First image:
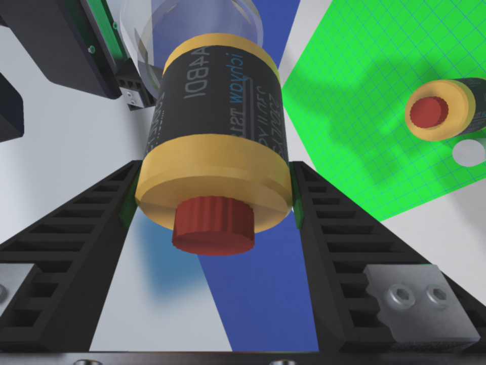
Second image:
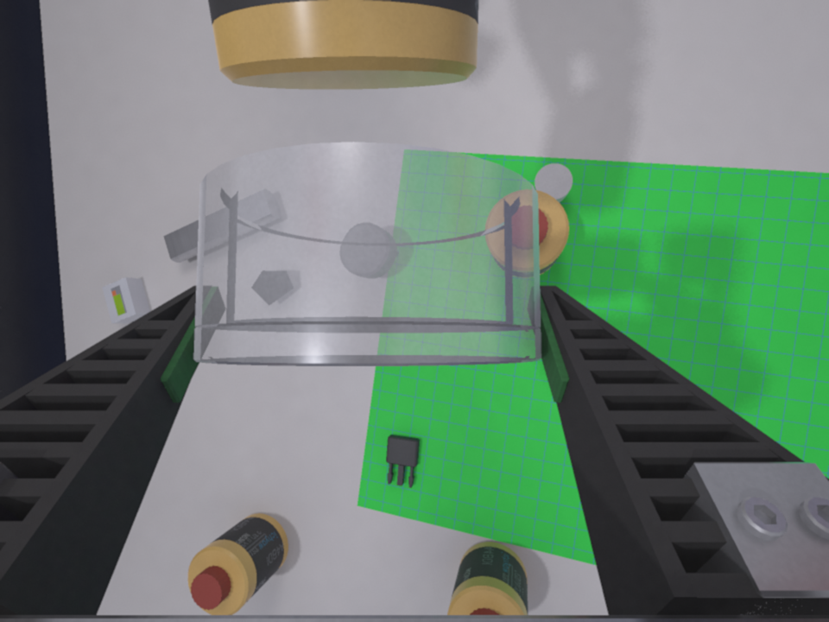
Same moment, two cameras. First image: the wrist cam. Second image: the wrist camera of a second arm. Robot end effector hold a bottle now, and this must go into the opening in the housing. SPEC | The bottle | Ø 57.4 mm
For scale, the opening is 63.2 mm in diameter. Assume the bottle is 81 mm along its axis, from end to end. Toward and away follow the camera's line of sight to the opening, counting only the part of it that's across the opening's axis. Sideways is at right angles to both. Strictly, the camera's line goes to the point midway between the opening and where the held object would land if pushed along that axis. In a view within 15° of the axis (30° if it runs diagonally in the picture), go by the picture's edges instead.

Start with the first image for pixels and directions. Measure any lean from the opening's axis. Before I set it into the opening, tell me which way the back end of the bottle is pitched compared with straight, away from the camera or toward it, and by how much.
Toward the camera by 13°
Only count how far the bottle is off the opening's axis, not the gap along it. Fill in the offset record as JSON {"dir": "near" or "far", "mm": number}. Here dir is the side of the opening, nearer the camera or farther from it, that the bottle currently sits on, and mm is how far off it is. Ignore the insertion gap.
{"dir": "near", "mm": 6}
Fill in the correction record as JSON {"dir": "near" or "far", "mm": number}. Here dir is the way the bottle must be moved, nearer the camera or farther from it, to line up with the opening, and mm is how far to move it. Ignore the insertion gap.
{"dir": "far", "mm": 6}
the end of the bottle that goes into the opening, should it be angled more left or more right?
left
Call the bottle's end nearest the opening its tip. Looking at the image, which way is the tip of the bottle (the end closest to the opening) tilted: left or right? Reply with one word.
right
